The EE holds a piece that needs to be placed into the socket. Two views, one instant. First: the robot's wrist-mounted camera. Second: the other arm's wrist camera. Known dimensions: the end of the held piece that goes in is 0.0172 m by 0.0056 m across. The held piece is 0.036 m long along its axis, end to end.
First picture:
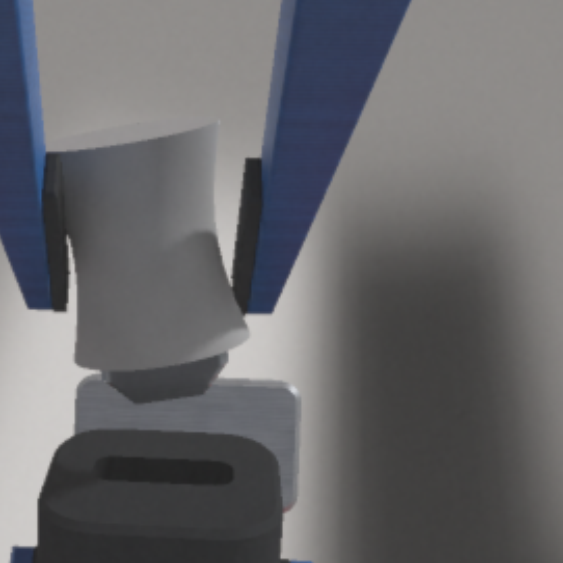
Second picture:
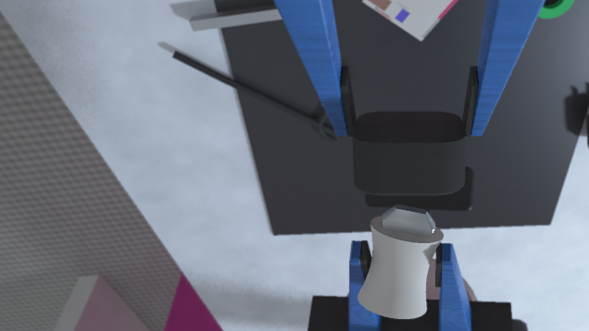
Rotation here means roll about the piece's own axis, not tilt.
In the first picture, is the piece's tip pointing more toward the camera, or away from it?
away
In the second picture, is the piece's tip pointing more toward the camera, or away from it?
toward
